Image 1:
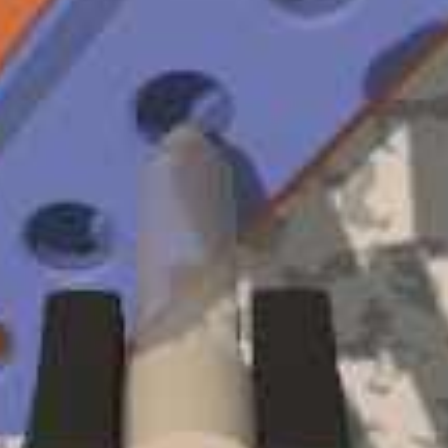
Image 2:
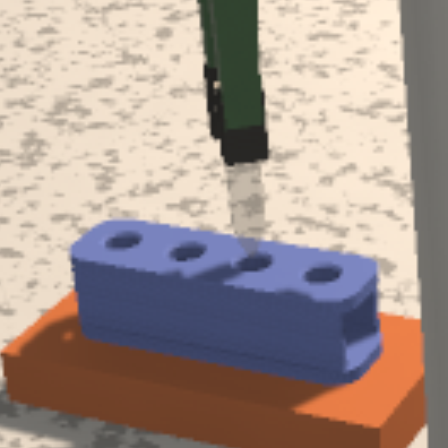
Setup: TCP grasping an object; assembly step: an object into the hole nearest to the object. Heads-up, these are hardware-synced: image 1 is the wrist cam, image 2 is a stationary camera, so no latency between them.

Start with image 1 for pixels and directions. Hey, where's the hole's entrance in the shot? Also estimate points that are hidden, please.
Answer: (183, 119)

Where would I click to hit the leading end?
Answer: (185, 131)

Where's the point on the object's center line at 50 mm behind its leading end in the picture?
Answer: (188, 397)

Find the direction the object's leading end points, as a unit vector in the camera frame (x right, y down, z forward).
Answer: [-0.02, -0.68, 0.73]

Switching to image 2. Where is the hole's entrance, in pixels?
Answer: (252, 261)

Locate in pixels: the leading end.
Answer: (251, 254)

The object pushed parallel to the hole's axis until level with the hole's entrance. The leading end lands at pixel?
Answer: (252, 262)

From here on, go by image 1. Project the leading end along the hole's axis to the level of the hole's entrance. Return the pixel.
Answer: (185, 119)

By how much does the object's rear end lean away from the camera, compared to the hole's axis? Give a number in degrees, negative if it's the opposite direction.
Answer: 0
